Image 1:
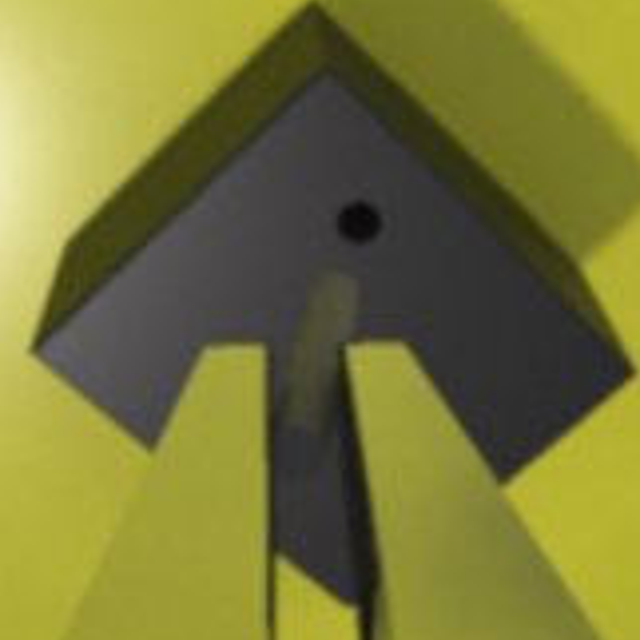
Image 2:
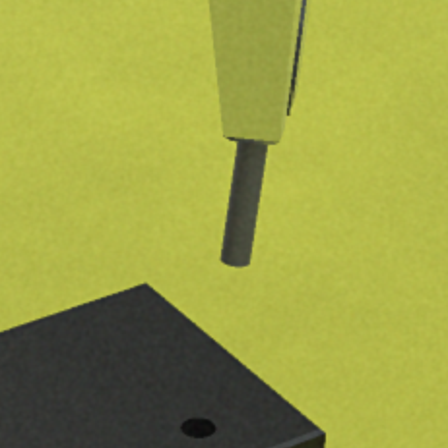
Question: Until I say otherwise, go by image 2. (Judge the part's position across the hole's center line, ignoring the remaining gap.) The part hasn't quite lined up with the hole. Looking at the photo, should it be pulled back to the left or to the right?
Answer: It should be pulled back to the left.

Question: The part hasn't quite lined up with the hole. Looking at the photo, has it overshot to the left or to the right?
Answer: It has overshot to the right.

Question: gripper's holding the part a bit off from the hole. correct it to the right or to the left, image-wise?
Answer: to the left

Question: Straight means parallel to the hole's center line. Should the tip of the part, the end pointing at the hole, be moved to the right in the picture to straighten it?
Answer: Yes

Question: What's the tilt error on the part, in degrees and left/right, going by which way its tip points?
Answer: 6° left

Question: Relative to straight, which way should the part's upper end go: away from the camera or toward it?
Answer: Its upper end should go toward the camera.

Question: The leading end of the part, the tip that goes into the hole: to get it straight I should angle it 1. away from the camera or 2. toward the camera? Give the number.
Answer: 1

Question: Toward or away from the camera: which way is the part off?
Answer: Away from the camera

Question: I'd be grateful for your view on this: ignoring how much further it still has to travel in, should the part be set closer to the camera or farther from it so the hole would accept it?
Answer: closer

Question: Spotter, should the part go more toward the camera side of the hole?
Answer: Yes
